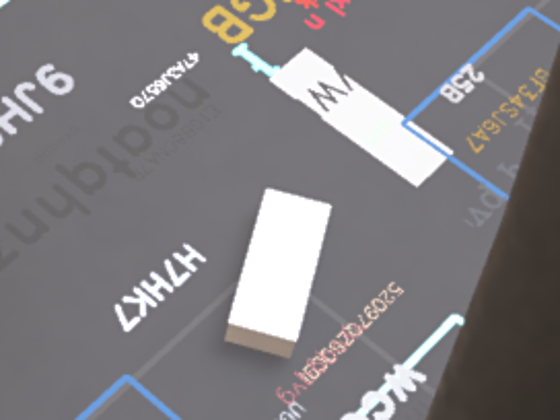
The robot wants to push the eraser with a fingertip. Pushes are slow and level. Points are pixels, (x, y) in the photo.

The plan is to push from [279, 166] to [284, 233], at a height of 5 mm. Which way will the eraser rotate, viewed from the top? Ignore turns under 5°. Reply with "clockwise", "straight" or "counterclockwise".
straight
